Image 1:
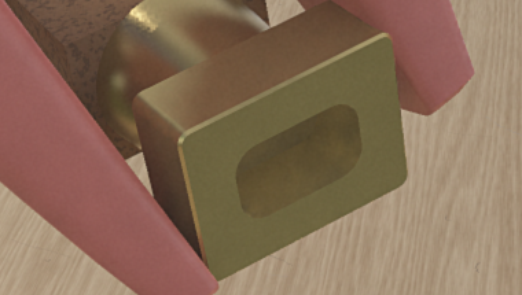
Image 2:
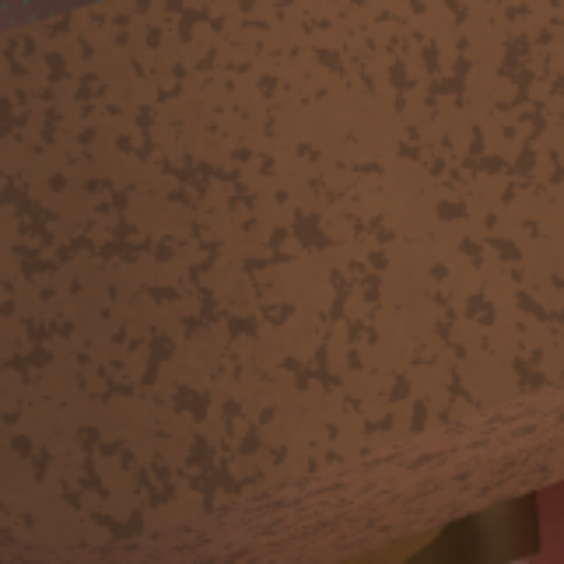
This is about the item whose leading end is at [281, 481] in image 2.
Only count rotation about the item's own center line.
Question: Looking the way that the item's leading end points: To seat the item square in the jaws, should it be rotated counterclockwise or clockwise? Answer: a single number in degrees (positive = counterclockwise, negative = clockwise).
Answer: -17

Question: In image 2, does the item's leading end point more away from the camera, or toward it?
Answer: Away

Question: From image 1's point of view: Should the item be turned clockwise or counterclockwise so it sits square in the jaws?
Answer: Counterclockwise

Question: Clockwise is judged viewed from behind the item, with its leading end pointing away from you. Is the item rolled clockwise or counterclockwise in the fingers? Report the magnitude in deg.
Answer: Counterclockwise, 17 degrees

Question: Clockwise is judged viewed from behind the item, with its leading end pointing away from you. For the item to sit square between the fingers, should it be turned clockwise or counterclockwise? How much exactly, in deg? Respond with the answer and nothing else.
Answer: Clockwise, 17 degrees
